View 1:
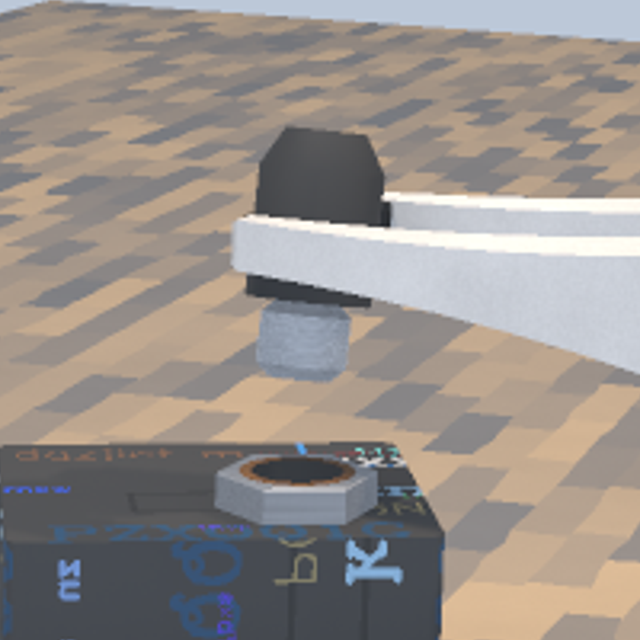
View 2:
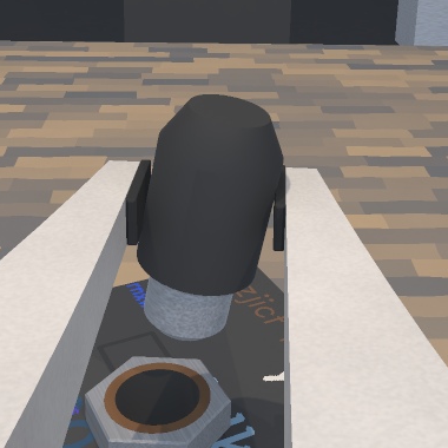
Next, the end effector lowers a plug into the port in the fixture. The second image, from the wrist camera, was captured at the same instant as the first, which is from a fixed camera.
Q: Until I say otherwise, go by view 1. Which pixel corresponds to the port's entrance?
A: (297, 471)
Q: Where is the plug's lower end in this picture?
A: (299, 378)
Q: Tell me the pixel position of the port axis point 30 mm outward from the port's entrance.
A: (302, 306)
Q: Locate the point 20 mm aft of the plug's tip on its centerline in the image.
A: (311, 267)
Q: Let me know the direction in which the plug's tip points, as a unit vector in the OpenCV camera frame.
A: [-0.11, 0.99, -0.02]
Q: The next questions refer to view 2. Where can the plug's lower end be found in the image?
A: (183, 322)
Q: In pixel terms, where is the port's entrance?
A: (157, 396)
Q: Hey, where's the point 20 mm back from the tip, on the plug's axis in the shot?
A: (202, 232)
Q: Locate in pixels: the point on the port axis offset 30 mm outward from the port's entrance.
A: (156, 262)
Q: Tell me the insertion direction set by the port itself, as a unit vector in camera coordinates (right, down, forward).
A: [-0.03, 0.94, 0.33]
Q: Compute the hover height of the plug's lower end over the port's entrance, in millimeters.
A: 15.7
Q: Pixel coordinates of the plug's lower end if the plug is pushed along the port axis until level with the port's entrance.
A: (183, 389)
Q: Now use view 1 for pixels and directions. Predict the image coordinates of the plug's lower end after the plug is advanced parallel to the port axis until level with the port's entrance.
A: (296, 463)
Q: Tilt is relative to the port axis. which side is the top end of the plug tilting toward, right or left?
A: right
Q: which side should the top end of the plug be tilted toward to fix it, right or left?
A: left
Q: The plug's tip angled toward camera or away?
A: toward
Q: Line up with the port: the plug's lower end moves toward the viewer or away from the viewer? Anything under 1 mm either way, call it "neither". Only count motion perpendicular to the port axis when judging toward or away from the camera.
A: toward
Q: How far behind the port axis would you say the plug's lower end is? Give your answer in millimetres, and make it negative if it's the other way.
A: 5.2
